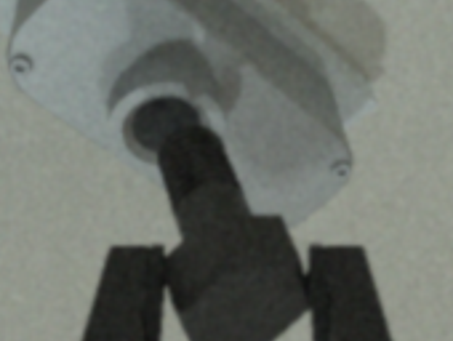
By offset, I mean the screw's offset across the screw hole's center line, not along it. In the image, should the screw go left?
Yes
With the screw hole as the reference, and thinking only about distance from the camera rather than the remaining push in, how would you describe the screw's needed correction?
Further from the camera
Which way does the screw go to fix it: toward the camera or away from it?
Away from the camera, 5 mm.
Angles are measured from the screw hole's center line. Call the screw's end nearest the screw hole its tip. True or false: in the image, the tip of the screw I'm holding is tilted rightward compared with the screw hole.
False
